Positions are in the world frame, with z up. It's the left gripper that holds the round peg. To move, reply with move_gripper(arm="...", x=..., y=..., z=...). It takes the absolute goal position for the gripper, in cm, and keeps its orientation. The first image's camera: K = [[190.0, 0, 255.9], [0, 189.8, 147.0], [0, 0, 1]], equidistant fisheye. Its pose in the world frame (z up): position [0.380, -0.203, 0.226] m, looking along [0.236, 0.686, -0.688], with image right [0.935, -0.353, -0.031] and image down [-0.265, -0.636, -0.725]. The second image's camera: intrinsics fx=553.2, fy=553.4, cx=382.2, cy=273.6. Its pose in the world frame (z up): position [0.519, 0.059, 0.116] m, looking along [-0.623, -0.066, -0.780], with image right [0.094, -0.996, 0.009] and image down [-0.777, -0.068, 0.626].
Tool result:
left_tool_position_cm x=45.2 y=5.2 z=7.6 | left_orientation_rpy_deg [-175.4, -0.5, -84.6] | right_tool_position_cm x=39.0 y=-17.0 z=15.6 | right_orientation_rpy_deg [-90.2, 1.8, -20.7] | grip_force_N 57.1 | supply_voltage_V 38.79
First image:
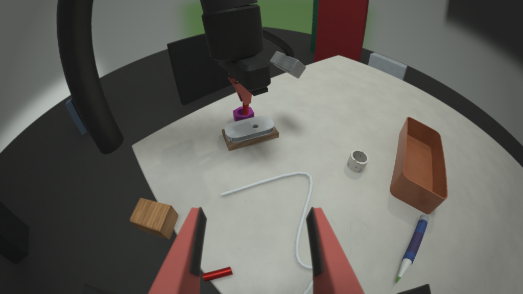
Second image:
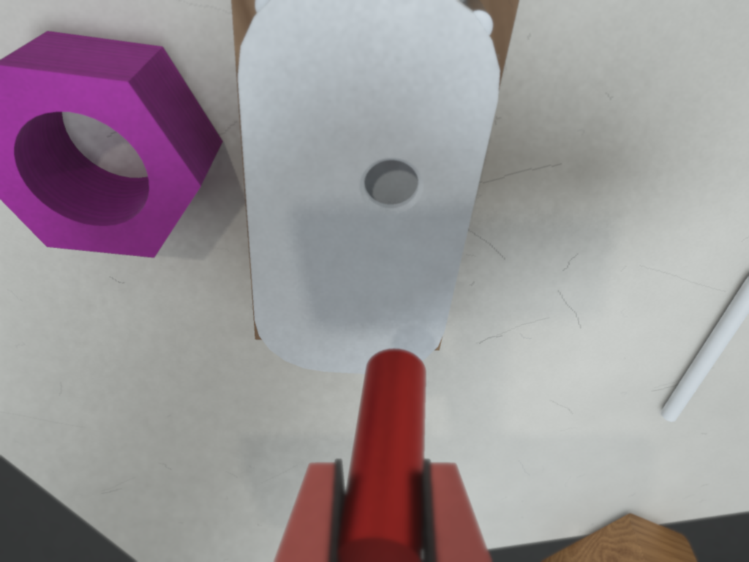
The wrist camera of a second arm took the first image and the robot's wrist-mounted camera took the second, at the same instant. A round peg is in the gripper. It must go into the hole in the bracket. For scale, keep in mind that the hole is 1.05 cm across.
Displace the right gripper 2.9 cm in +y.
move_gripper(arm="right", x=39.0, y=-14.1, z=15.6)

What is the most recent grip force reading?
57.1 N
